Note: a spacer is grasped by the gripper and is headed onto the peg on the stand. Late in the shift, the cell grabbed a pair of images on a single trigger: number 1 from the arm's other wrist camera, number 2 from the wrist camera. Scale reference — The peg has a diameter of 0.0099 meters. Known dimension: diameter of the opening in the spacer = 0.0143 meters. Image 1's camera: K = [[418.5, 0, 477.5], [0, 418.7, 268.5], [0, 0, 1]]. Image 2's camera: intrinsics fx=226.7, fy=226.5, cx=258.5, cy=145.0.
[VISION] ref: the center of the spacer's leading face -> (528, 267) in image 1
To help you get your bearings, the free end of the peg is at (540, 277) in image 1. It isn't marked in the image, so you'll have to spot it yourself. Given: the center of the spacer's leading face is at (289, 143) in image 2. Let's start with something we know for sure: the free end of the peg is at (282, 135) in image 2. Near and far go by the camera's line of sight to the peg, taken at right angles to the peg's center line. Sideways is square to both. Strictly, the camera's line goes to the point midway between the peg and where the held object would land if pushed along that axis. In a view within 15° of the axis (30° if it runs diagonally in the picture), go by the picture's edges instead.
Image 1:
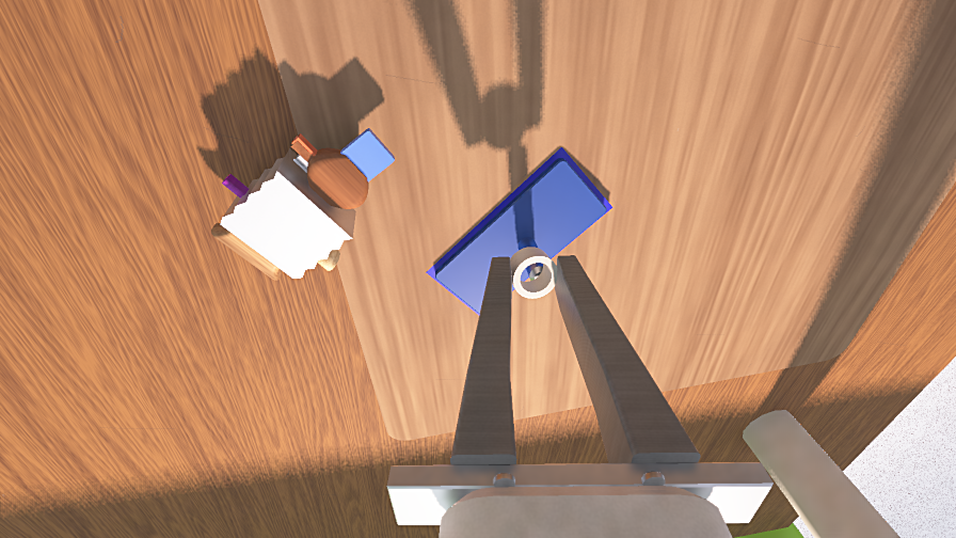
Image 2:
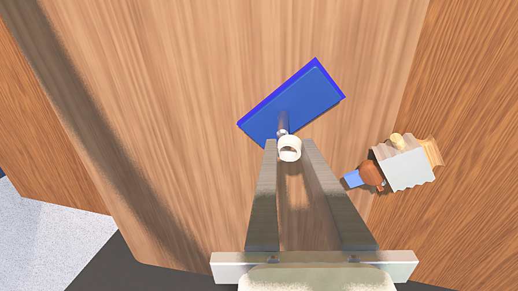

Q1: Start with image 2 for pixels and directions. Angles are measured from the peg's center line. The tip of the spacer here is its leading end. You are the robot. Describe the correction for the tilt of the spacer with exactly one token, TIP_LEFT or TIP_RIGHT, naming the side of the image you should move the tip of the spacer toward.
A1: TIP_LEFT
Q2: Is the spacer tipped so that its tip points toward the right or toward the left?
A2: Its tip points toward the right.
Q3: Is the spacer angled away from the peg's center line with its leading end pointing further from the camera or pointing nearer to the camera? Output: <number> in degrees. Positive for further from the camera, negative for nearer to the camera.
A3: -4
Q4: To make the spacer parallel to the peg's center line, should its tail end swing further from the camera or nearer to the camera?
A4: Nearer
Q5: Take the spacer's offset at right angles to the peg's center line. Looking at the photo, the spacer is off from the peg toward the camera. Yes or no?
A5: No
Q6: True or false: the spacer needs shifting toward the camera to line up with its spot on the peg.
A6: True
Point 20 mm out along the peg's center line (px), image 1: (550, 301)
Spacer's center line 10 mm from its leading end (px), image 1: (535, 276)
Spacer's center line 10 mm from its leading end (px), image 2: (288, 151)
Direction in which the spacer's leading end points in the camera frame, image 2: [0.21, -0.65, 0.73]
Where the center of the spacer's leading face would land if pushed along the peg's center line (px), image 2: (289, 142)
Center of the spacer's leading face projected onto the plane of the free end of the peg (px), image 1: (527, 265)
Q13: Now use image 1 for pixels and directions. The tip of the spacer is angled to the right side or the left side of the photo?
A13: It is angled to the left side.
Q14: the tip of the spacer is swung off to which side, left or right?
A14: left
